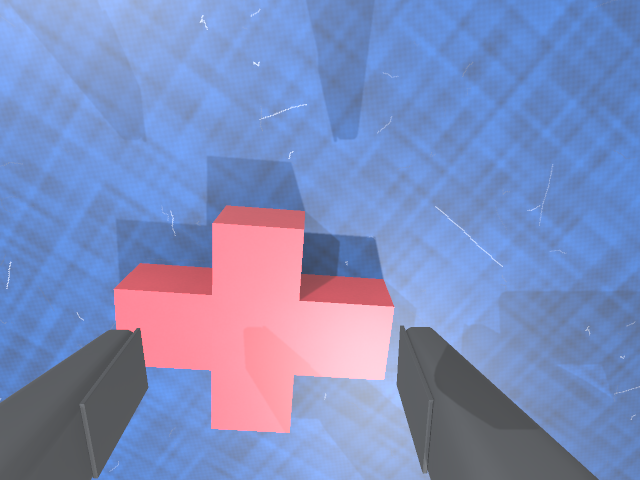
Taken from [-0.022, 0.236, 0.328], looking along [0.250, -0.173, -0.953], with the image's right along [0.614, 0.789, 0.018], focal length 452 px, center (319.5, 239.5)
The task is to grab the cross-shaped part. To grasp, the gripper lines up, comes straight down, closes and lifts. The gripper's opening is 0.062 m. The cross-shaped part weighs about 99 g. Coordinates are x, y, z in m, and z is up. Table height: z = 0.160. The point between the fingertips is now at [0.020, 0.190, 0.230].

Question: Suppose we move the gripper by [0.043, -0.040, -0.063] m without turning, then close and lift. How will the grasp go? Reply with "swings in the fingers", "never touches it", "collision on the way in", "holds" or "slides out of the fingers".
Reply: holds

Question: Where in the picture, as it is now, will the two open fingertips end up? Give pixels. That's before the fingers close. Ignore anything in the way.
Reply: [202, 396] and [351, 394]

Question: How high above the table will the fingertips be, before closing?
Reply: 0.007 m

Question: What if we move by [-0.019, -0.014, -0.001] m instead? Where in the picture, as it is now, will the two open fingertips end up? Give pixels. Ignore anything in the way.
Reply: [47, 332] and [306, 329]

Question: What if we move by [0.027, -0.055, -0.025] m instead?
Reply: [109, 461] and [296, 459]

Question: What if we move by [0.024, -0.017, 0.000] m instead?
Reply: [163, 454] and [397, 451]

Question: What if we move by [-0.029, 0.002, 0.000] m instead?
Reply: [60, 268] and [333, 266]

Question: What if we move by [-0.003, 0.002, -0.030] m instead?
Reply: [175, 294] and [379, 292]

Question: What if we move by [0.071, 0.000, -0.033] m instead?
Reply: [320, 444] and [495, 441]

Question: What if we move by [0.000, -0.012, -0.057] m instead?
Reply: [175, 290] and [343, 288]

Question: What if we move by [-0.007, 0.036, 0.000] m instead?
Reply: [236, 249] and [508, 248]
